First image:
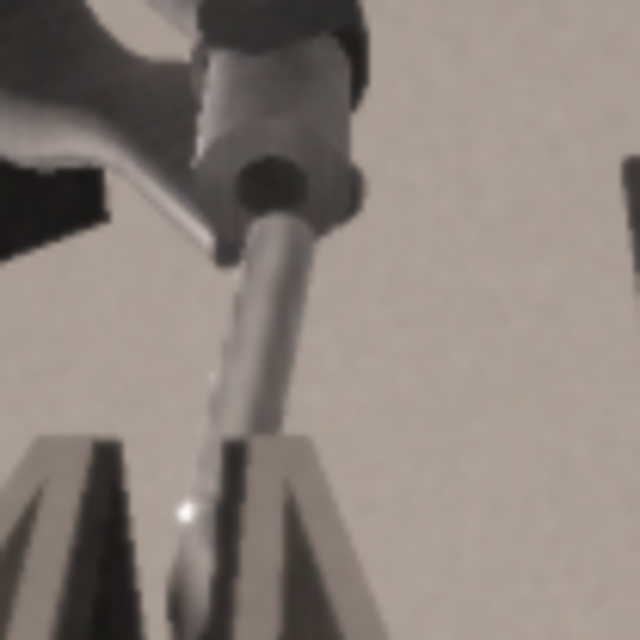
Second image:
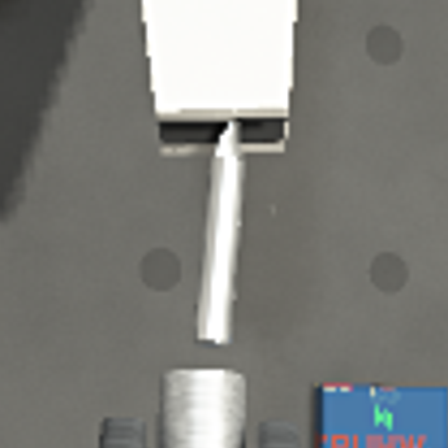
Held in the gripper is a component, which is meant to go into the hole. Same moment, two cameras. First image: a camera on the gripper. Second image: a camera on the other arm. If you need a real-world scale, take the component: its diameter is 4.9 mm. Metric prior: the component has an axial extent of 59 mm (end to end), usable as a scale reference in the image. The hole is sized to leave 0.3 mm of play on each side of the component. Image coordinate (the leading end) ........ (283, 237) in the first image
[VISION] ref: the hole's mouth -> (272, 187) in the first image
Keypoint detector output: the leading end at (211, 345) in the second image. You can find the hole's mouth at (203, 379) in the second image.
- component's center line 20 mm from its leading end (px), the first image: (238, 446)
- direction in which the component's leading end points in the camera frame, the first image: [0.11, -0.74, 0.66]
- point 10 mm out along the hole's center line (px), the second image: (205, 306)
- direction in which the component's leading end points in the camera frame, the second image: [-0.09, 0.97, -0.21]
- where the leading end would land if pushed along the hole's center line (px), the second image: (210, 380)
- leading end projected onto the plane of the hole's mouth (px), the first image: (285, 198)
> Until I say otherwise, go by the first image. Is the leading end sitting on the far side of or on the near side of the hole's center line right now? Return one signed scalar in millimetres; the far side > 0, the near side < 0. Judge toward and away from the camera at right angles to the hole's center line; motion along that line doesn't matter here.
0.9
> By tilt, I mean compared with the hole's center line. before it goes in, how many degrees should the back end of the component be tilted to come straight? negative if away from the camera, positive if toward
+4°
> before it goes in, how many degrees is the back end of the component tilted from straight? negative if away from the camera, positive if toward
-4°
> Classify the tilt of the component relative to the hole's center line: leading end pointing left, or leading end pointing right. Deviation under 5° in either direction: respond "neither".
right
